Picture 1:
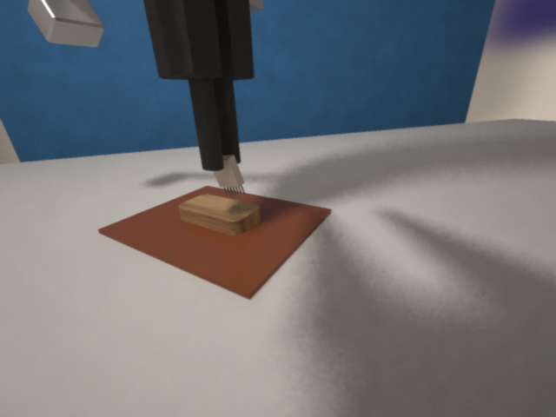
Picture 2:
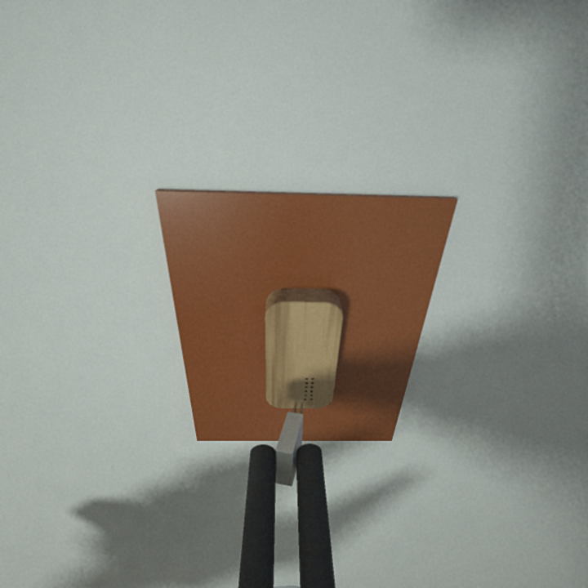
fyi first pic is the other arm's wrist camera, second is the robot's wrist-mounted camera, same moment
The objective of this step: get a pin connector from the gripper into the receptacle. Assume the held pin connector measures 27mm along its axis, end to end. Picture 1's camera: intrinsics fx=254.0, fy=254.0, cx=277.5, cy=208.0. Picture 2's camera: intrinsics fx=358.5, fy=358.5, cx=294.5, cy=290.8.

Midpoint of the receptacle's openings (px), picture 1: [239, 208]
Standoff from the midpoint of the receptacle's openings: 12 mm
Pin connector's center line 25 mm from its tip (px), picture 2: [285, 464]
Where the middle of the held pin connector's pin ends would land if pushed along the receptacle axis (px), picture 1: [238, 211]
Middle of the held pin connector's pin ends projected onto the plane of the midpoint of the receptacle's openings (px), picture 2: [297, 393]
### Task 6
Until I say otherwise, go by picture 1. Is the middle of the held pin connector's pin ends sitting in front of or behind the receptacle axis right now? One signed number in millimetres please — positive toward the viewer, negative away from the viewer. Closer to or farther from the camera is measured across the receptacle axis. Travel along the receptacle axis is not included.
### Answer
5
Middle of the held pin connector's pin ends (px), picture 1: [236, 195]
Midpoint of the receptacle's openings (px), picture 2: [309, 389]
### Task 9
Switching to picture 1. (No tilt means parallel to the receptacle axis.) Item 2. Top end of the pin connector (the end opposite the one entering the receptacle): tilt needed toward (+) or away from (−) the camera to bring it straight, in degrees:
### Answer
-5°
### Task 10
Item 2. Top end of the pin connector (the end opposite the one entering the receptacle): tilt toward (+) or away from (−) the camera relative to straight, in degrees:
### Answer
5°
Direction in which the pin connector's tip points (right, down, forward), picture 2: [0.20, -0.39, 0.90]
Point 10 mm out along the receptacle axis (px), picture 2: [310, 407]
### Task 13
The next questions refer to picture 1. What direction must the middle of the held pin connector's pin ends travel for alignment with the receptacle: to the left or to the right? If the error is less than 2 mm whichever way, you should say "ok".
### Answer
ok
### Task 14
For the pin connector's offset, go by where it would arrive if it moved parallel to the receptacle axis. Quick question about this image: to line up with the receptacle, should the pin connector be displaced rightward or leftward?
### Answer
It should be displaced rightward.
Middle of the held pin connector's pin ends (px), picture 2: [298, 415]
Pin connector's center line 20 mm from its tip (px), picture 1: [225, 167]
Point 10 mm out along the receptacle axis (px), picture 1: [238, 194]
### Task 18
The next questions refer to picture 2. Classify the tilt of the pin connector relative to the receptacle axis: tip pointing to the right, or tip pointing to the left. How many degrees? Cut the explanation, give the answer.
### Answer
Right, 13 degrees
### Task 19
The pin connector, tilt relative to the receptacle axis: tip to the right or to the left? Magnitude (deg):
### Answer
Right, 13 degrees
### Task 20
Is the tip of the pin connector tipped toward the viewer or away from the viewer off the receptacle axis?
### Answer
Away
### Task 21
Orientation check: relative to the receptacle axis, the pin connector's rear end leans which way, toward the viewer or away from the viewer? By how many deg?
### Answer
Toward, 9 degrees
